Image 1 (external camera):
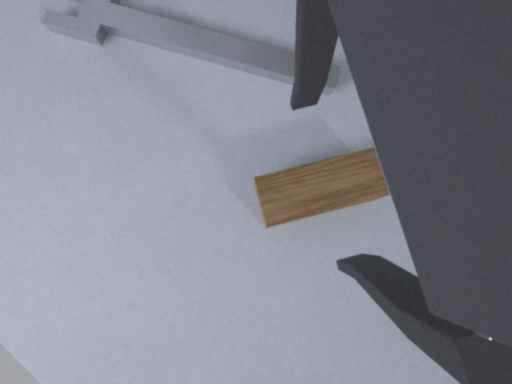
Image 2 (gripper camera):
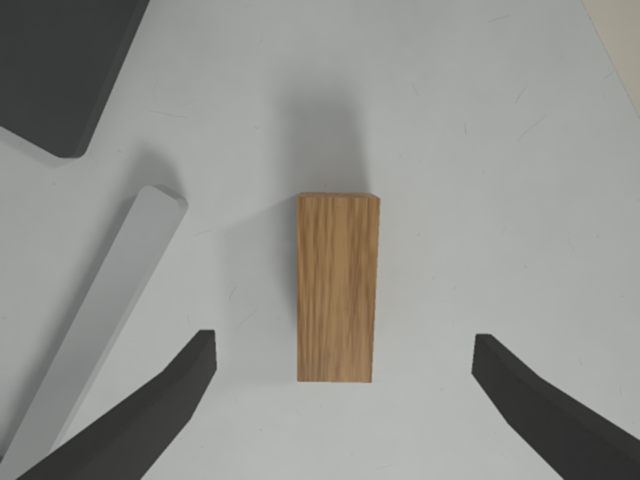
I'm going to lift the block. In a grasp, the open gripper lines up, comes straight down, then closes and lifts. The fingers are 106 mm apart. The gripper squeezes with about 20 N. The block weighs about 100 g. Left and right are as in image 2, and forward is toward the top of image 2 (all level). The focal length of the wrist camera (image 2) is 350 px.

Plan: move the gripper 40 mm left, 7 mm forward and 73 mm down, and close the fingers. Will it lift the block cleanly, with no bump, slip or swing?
No

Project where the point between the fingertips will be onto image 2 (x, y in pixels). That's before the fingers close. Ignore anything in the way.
(272, 279)

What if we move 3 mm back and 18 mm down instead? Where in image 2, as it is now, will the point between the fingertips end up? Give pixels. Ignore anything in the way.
(342, 339)

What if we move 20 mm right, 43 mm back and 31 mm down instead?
(378, 397)
